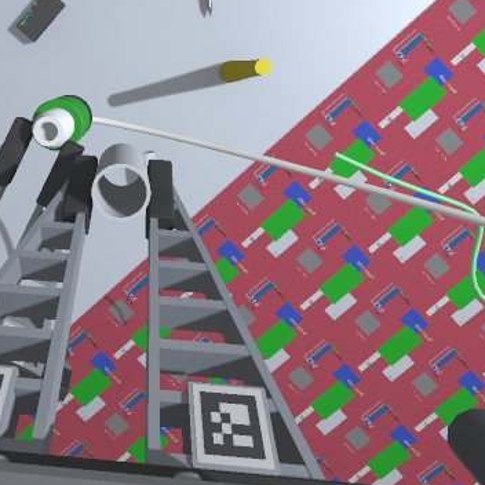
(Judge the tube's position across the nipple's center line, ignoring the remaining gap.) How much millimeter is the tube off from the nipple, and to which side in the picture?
30.6 mm to the right
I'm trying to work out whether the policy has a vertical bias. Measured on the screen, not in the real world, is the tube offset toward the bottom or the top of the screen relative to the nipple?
Bottom
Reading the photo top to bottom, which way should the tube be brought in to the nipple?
Toward the top
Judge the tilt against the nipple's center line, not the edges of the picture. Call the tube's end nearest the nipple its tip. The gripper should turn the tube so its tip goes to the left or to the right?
So the tip goes to the right.
